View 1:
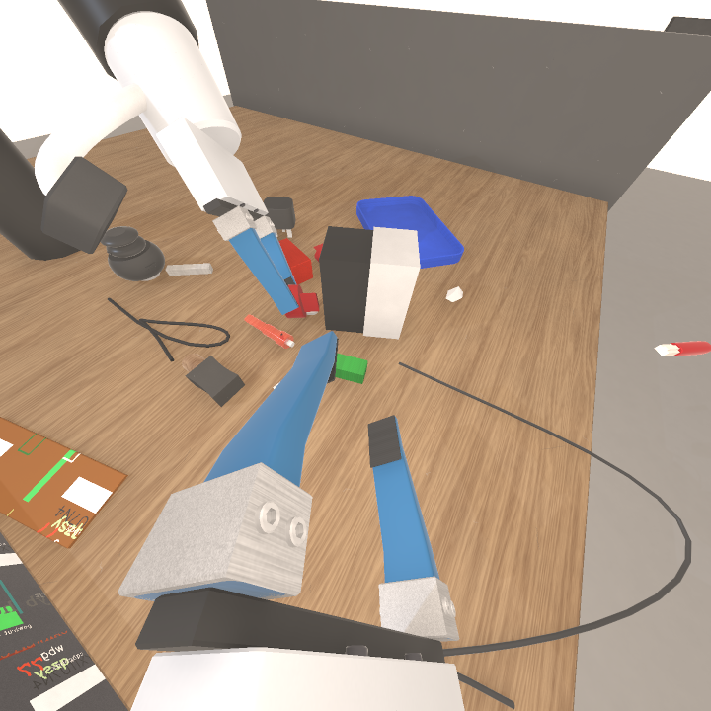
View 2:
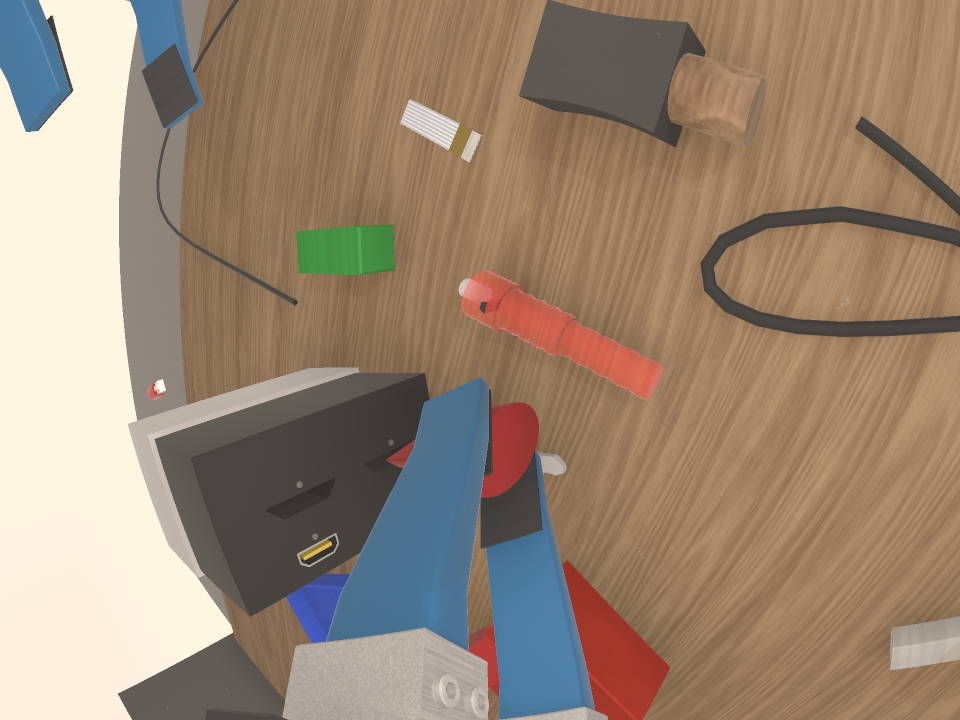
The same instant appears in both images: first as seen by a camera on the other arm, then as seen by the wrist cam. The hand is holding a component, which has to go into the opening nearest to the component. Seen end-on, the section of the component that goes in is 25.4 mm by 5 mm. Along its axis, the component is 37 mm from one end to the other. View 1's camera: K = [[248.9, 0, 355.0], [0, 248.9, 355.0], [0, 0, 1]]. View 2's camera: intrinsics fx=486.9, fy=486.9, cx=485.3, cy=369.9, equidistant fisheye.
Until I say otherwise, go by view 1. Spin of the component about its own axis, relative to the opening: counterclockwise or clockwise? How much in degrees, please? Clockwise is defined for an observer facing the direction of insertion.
Counterclockwise, 5°

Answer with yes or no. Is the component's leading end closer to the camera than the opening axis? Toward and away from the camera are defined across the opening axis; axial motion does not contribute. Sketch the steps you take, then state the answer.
View 1: leading end at [317, 301], opening at [327, 299]
View 2: leading end at [411, 449], opening at [393, 457]
Let g be the gap along the axis, d the offset away from view 1's camera, and s the offset downward in view 1
s ≈ 2.8 mm
In view 1 it looks 10.6 mm out along the axis: 0.99 g - 0.15 d = 10.6
In view 2 it looks 5.4 mm out along the axis: 0.67 g + 0.71 d + 0.22 s = 5.4
Solving: g = 10.3 mm, d = -2.9 mm
=> Yes

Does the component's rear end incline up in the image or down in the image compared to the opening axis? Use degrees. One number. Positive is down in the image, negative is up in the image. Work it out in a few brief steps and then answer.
Leading end at [317, 301]
20 mm back along its center line: [299, 301]
If it were straight, that would be at [299, 299]
The difference has a component of 2.5 px down in the image
At about 0.92 px/mm, that's 2.5 / 0.92 = 2.7 mm
Its rear end leans asin(2.7 / 20) = 8° that way, so its leading end points up in the image
=> +8

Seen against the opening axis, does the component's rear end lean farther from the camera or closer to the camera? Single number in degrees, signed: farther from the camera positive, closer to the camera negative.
0
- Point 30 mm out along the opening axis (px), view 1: [300, 296]
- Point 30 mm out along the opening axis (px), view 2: [458, 468]
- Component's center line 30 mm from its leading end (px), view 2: [487, 447]
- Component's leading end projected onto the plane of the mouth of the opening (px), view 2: [391, 446]
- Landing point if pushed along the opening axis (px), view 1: [327, 302]

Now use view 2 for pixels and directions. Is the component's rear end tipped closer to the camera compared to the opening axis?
No

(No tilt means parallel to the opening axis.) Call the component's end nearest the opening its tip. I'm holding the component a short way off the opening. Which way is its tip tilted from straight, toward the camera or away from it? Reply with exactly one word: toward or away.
toward
